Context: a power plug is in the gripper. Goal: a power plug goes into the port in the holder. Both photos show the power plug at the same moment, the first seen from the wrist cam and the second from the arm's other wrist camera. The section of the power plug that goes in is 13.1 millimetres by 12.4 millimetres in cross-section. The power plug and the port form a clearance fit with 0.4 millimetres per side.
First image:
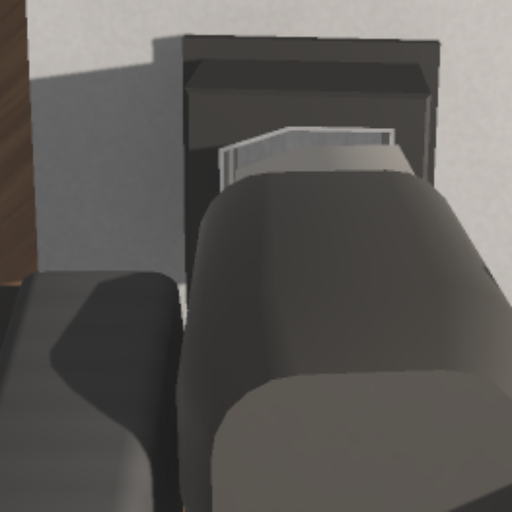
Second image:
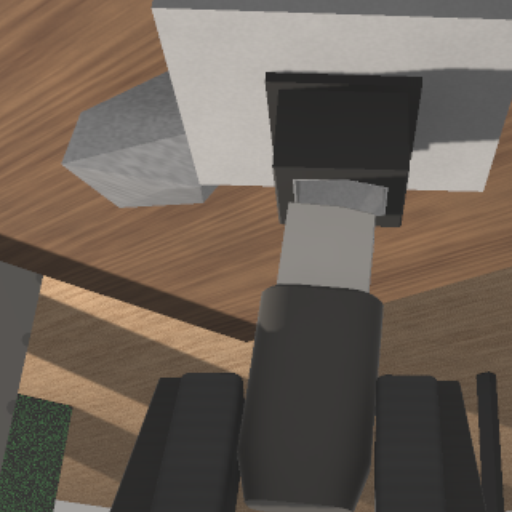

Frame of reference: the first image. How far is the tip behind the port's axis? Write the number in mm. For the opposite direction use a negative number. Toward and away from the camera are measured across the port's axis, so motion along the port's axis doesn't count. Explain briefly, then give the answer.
The first image: tip at [317, 219], port at [305, 205]
The second image: tip at [333, 221], port at [340, 200]
Let g be the gap along the axis, d the offset away from the first image's camera, and s the offset to the right in the first image
s ≈ 1.1 mm
In the first image it looks 1.0 mm out along the axis: 0.31 g + 0.95 d - 0.02 s = 1.0
In the second image it looks 3.3 mm out along the axis: 0.9 g - 0.44 d - 0.02 s = 3.3
Solving: g = 3.6 mm, d = -0.1 mm
So: -0.1

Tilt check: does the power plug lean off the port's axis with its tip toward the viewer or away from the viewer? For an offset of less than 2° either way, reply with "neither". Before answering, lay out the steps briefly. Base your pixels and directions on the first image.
Tip at [317, 219]
30 mm back along its center line: [348, 381]
If it were straight, that would be at [308, 391]
The difference has a component of 11.1 px toward the viewer
At about 16.51 px/mm, that's 11.1 / 16.51 = 0.7 mm
Its back end leans asin(0.7 / 30) = 1° that way, so its tip points away from the viewer
So: neither

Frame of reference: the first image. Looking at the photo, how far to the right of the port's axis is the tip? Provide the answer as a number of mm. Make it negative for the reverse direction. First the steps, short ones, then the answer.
Tip at [317, 219], port at [305, 205]
Gap along the axis ≈ 3.7 mm
Pushed straight in, it lands at [317, 205]
Its miss has a component of 12.4 px to the right
Scale that way ≈ 11.74 px/mm
Offset = 12.4 / 11.74 = 1.1 mm
So: 1.1

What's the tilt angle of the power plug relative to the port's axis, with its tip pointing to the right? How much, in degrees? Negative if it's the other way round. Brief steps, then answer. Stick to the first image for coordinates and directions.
Tip at [317, 219]
30 mm back along its center line: [348, 381]
If it were straight, that would be at [308, 391]
The difference has a component of 39.1 px to the right
At about 18.06 px/mm, that's 39.1 / 18.06 = 2.2 mm
Its back end leans asin(2.2 / 30) = 4° that way, so its tip points to the left
So: -4
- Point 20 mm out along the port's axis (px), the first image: [297, 296]
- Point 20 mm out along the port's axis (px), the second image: [336, 322]
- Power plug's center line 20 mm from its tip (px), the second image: [318, 347]
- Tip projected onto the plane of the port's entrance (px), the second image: [333, 200]
